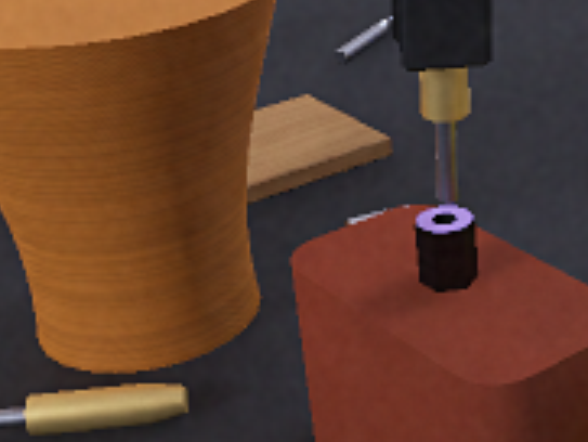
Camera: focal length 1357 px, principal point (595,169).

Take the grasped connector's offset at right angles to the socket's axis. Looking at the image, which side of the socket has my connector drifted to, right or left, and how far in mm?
Right, 1 mm
